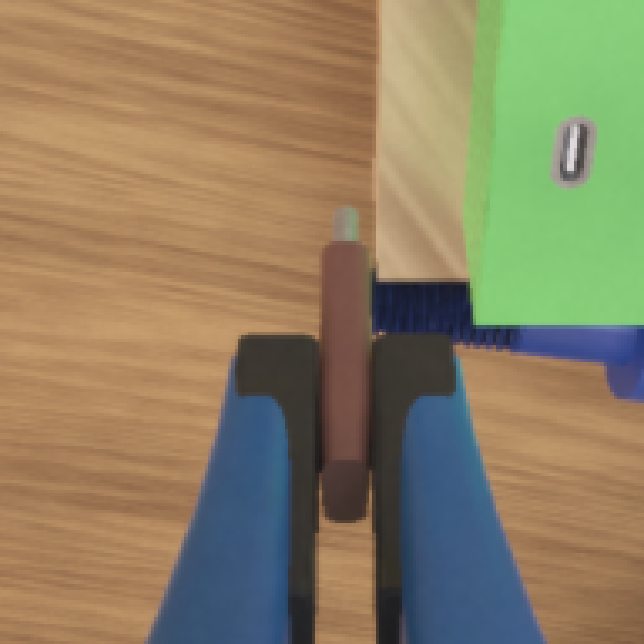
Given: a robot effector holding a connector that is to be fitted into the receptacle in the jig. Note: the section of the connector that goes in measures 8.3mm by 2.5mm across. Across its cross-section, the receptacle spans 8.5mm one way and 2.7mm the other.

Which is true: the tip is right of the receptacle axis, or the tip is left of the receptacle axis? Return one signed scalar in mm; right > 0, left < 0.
-26
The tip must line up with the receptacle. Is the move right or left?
right
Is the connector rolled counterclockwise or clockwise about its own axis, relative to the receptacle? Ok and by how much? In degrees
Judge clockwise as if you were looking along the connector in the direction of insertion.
0°
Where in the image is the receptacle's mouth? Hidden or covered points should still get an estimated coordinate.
[573, 153]
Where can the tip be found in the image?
[345, 233]
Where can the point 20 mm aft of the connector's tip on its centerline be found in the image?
[345, 373]
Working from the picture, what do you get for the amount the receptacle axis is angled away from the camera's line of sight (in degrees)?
38°
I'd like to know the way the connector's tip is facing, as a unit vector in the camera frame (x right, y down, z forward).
[0.00, -0.64, 0.77]
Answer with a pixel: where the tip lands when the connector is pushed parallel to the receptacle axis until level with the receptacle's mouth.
[345, 156]
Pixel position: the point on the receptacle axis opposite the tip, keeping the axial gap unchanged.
[591, 230]
